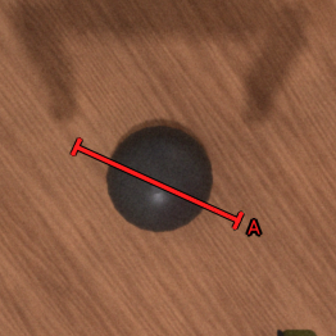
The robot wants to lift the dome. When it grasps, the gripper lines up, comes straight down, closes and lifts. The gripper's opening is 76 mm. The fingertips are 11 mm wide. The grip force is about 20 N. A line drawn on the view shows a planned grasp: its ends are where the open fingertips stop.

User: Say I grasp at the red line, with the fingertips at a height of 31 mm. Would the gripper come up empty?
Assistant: Yes.
